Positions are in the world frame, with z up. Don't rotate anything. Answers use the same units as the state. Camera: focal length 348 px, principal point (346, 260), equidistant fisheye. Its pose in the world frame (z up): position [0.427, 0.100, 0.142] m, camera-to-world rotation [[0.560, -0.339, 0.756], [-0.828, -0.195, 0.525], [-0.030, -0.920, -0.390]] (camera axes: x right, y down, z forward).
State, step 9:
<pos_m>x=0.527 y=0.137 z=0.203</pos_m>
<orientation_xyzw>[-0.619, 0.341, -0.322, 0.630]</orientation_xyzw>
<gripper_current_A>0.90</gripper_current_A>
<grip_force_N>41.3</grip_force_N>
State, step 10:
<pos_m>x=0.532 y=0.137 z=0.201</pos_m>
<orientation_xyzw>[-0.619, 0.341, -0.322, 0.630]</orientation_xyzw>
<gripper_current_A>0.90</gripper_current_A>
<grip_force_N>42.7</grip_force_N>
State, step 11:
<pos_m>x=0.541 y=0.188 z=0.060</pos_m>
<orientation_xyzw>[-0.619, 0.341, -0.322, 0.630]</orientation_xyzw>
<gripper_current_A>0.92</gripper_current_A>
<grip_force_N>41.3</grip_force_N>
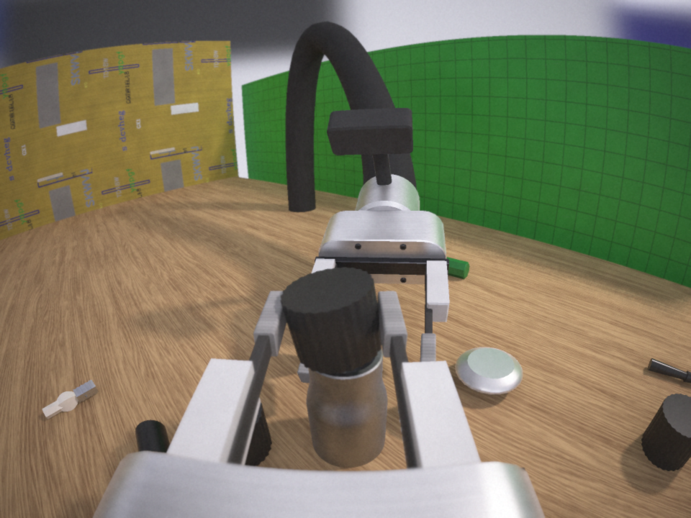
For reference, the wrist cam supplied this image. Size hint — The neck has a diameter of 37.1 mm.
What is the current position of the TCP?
x=0.541 y=0.188 z=0.060
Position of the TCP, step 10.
x=0.532 y=0.137 z=0.201
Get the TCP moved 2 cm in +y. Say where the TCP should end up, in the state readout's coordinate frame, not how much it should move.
x=0.541 y=0.208 z=0.060
